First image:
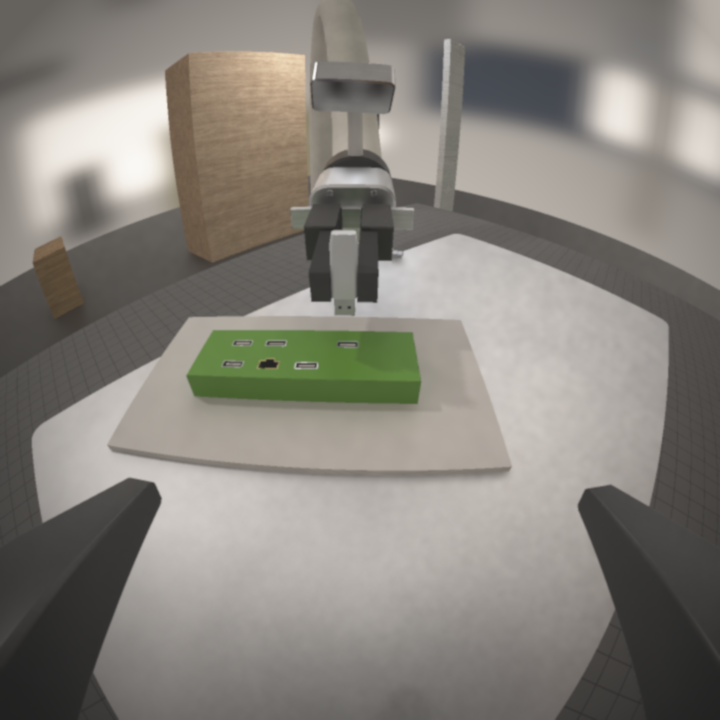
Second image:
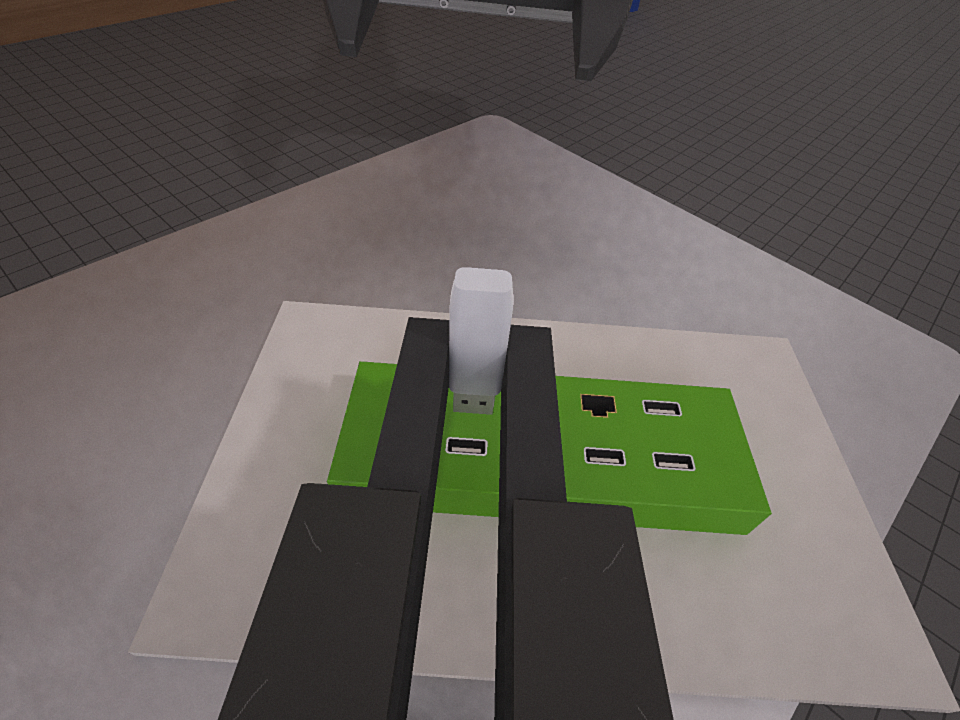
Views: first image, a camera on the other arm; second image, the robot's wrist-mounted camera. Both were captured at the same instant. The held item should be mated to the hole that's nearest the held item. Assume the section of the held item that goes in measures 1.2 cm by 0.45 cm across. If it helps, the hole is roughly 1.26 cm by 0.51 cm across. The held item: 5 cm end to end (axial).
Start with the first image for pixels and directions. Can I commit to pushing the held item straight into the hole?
No. Shift the held item 1 mm right. Then slide it straight in.
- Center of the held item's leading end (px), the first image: (345, 313)
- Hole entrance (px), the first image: (347, 344)
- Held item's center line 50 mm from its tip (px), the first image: (343, 232)
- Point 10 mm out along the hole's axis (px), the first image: (347, 331)
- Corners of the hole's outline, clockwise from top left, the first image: (337, 341), (357, 342), (357, 347), (337, 346)
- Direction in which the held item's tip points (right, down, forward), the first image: [-0.01, 0.78, 0.62]
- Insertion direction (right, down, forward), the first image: [-0.01, 0.78, 0.63]
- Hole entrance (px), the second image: (466, 446)
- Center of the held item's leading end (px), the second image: (473, 407)
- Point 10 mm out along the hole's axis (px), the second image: (467, 430)
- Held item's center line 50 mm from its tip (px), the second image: (483, 280)
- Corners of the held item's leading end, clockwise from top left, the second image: (454, 399), (493, 402), (493, 415), (452, 412)
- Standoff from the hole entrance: 22 mm
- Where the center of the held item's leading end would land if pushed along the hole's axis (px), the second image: (470, 446)
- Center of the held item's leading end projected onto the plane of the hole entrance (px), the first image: (345, 344)
